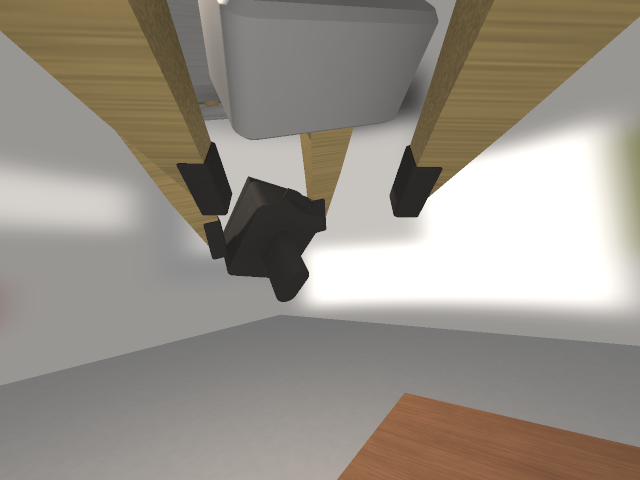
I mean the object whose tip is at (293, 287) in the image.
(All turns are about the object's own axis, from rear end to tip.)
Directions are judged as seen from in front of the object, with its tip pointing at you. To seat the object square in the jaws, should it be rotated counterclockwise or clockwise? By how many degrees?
27° counterclockwise
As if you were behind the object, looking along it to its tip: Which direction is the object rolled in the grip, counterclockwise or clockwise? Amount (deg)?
27° counterclockwise
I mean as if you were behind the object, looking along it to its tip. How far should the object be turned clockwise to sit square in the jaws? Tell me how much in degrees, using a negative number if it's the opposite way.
27
